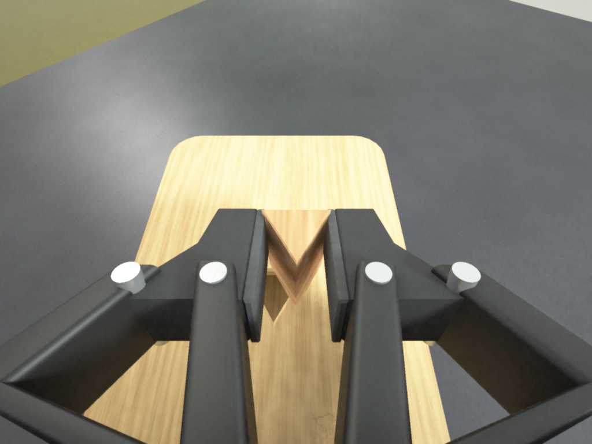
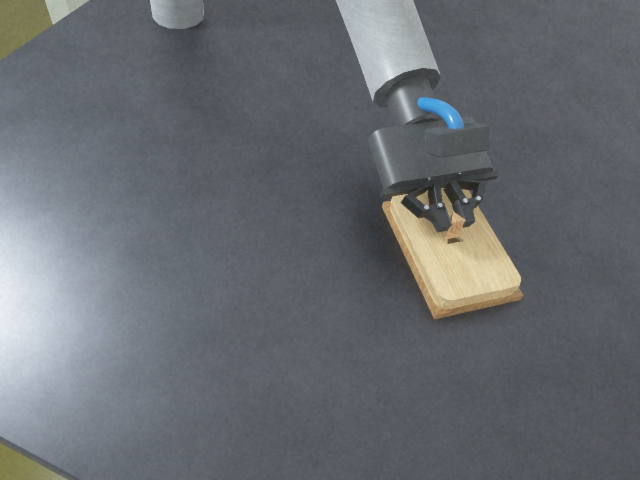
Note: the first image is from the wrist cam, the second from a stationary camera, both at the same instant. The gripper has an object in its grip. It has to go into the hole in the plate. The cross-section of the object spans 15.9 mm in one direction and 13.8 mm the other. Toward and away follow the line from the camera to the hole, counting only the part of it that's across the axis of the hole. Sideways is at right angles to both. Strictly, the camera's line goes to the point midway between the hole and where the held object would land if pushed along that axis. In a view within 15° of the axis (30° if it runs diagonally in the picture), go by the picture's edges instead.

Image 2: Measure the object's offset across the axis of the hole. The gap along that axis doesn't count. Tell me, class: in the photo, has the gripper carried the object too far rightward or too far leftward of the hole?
It has carried it too far leftward.
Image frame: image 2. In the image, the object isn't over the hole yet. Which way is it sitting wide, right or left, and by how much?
Left, 5.1 mm
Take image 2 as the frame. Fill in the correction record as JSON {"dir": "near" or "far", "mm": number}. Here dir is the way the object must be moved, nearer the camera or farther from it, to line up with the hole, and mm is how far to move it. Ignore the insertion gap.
{"dir": "far", "mm": 4.4}
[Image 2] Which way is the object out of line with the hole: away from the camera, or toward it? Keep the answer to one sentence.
It is out of line toward the camera.
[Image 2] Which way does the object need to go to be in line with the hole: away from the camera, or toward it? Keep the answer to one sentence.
It needs to go away from the camera.
